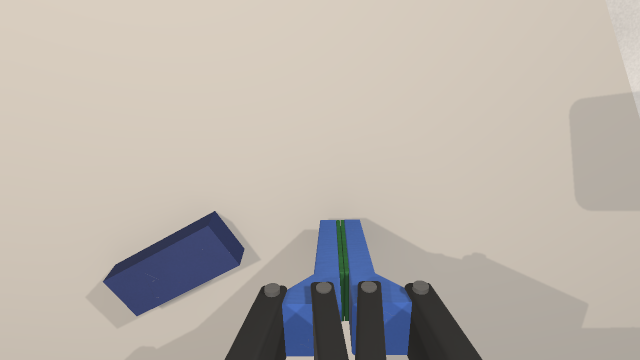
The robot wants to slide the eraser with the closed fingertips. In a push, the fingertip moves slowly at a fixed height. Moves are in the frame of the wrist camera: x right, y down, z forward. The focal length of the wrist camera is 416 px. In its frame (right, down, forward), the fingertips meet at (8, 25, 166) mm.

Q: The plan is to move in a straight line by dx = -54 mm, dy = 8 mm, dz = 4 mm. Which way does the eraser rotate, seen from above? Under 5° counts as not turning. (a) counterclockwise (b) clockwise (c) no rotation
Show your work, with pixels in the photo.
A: The push goes from (340, 242) to (208, 259).
In the photo, it goes mostly left.
The center of mass is at (175, 264).
The push's line passes through the center of mass.
Pushing left, through the center of mass, slides it with almost no turn.
Answer: c
